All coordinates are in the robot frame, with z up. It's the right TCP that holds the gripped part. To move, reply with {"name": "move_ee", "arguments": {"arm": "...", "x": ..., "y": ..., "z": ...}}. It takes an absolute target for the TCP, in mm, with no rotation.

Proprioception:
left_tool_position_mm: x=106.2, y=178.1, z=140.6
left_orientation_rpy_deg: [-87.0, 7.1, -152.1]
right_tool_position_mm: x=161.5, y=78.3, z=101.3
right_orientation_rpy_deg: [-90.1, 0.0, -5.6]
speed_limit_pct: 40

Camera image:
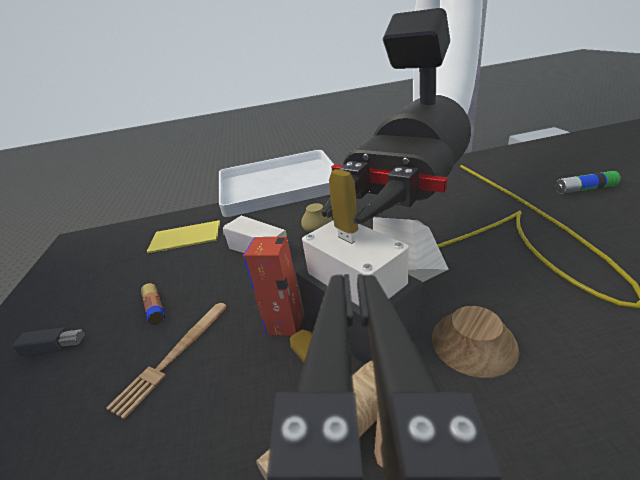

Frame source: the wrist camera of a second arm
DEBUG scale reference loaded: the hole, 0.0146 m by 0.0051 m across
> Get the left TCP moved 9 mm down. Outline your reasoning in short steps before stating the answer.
Now at x=106.2, y=178.1, z=140.6
Move by x=0.0, y=0.0, z=-9.0
x: 106.2 + 0.0 = 106.2
y: 178.1 + 0.0 = 178.1
z: 140.6 - 9.0 = 131.6
So: {"name": "move_ee", "arguments": {"arm": "left", "x": 106.2, "y": 178.1, "z": 131.6}}
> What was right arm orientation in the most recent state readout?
[-90.1, 0.0, -5.6]
